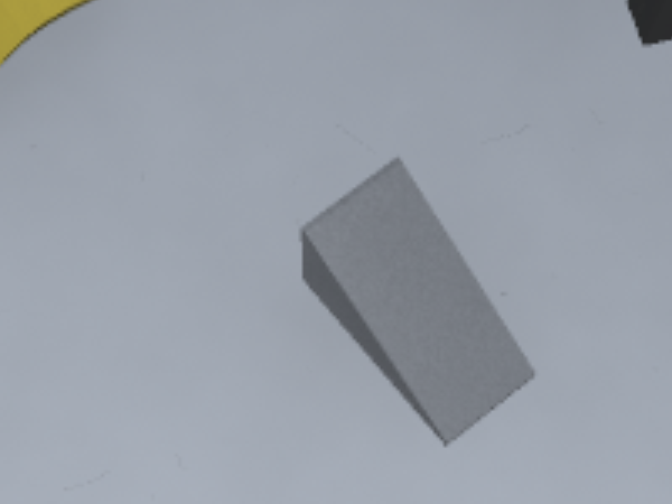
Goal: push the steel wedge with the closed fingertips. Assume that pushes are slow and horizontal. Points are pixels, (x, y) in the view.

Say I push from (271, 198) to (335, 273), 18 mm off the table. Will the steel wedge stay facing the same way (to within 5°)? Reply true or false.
false
